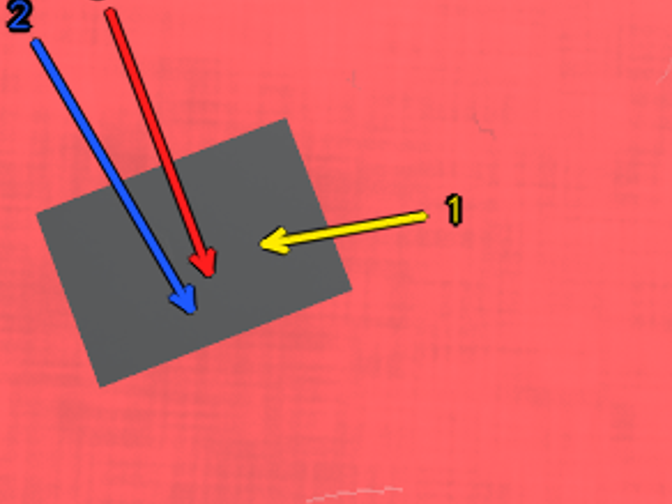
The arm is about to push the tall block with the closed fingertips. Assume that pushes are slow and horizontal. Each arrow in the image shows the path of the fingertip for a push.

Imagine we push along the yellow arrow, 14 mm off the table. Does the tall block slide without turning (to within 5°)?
Yes.
